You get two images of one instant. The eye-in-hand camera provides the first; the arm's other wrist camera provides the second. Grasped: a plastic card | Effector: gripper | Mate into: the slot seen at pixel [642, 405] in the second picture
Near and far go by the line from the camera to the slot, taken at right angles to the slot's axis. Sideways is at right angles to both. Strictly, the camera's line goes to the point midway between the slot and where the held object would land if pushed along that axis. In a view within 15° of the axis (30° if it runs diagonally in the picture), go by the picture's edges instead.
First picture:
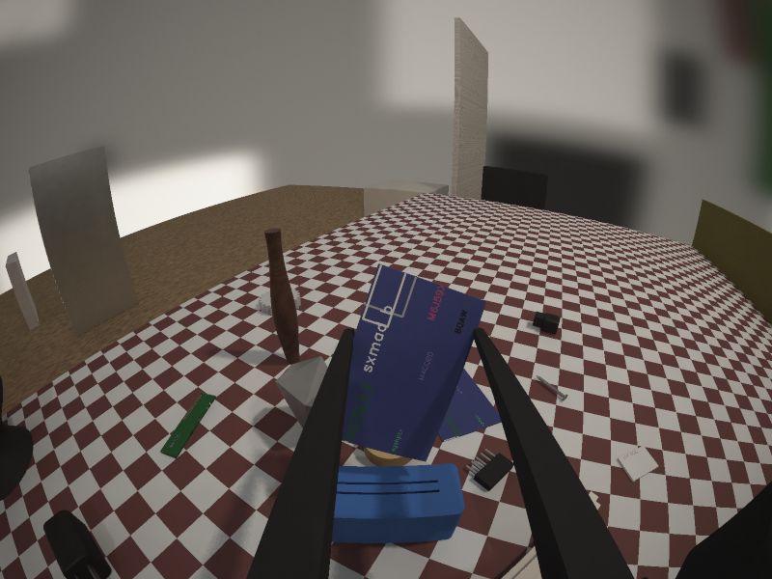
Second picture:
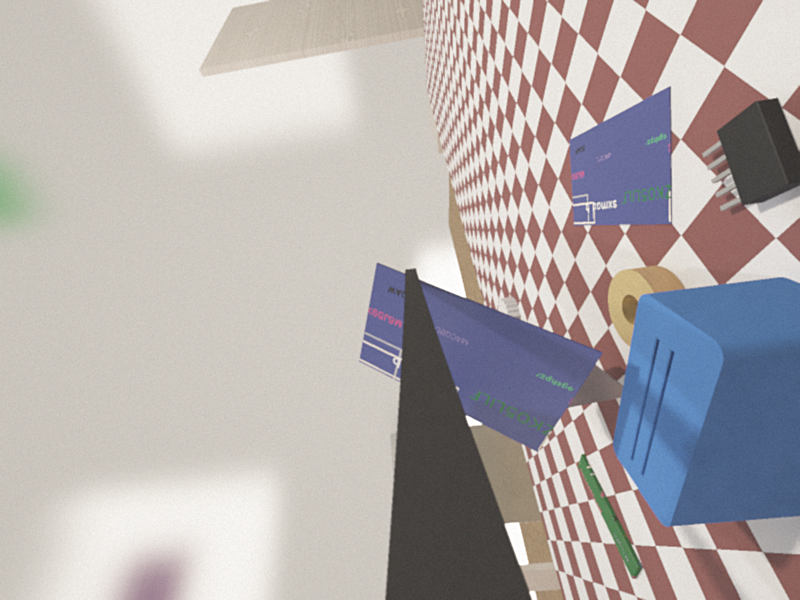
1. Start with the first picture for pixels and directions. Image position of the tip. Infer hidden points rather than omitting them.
(374, 449)
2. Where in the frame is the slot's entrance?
(386, 483)
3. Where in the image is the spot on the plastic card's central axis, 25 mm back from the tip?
(391, 405)
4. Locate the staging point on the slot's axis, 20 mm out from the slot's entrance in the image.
(386, 463)
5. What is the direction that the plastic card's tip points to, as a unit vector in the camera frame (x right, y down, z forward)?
[-0.32, 0.95, -0.01]
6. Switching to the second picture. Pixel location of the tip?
(567, 407)
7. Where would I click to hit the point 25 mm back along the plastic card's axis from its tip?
(501, 377)
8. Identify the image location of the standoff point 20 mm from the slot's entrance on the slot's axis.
(582, 412)
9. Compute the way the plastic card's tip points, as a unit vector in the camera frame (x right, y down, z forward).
[0.88, 0.37, -0.31]
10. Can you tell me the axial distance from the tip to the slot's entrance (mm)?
21.3 mm
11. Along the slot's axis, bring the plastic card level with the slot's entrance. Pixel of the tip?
(626, 401)
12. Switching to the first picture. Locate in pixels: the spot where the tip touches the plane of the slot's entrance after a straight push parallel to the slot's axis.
(375, 471)
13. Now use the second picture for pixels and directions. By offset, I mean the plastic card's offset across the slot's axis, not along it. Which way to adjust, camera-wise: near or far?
Near.
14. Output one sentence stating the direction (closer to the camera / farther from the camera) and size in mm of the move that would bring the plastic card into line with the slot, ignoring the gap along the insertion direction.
Move it 9.2 mm closer to the camera.
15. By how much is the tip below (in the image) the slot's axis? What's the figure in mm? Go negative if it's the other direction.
-2.0
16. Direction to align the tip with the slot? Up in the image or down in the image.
Down
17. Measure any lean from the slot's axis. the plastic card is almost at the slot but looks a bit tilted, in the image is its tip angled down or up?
its tip is angled down.
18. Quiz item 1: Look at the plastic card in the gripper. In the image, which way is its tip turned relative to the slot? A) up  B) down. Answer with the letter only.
B
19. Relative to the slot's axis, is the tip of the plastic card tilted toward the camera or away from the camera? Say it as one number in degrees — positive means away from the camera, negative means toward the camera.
-3.6
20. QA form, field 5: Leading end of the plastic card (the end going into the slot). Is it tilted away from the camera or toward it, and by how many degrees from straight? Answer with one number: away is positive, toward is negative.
-3.6°
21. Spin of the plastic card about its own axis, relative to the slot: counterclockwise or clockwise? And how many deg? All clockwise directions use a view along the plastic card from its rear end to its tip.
Clockwise, 1.0 degrees
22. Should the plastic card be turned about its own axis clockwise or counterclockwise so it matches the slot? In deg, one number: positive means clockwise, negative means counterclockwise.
-1.0
